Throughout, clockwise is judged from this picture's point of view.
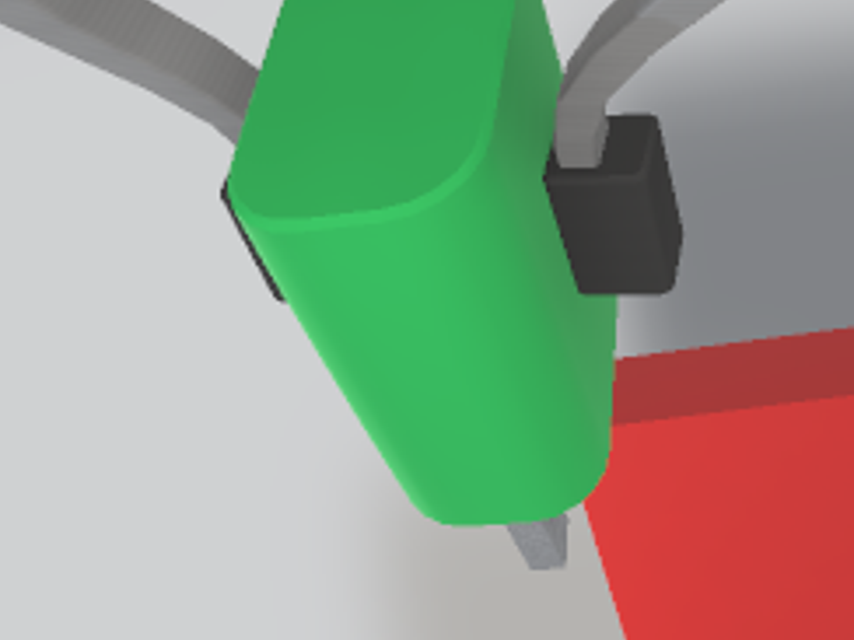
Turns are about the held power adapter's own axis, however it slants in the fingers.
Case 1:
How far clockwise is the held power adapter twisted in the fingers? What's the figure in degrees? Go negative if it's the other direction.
-5.6
